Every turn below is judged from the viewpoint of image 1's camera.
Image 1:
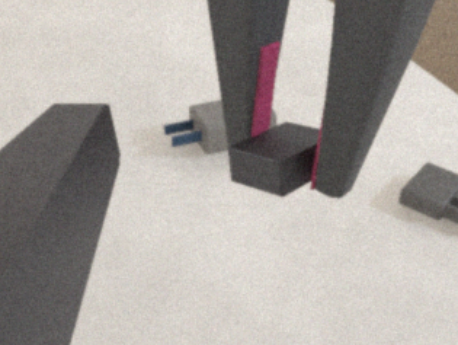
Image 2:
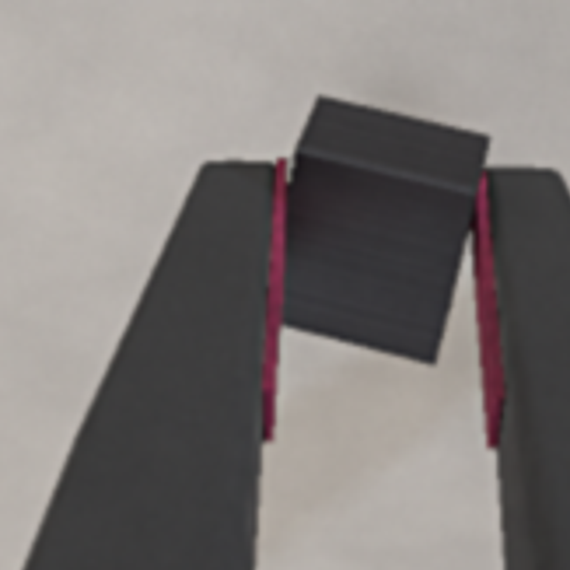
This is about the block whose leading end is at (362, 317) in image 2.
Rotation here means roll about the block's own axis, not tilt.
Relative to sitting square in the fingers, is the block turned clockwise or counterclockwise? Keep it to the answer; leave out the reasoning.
Counterclockwise
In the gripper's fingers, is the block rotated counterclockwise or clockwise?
Counterclockwise
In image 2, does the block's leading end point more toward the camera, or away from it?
Away
